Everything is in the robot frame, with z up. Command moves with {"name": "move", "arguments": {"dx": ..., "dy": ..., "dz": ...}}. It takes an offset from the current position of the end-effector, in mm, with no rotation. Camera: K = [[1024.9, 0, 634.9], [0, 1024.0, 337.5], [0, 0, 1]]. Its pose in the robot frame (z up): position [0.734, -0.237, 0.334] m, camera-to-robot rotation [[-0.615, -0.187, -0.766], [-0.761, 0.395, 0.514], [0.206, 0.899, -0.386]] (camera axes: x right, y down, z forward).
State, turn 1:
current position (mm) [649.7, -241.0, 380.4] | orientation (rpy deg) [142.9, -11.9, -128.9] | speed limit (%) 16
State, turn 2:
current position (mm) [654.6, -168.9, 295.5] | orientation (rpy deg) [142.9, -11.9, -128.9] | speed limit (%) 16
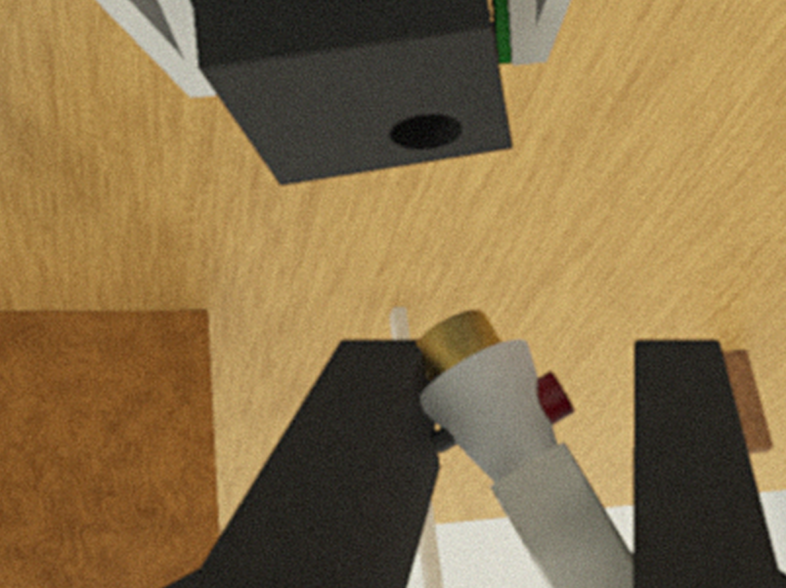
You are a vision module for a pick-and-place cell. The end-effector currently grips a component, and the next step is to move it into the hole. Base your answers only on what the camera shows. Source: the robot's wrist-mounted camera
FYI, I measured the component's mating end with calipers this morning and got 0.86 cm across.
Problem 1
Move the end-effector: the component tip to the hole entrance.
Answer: {"name": "move", "arguments": {"dx": -4.2, "dy": 2.8, "dz": -29.1}}
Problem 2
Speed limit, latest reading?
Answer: 16%
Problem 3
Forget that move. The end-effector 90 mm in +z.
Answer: {"name": "move", "arguments": {"dx": 0.0, "dy": 0.0, "dz": 90.0}}
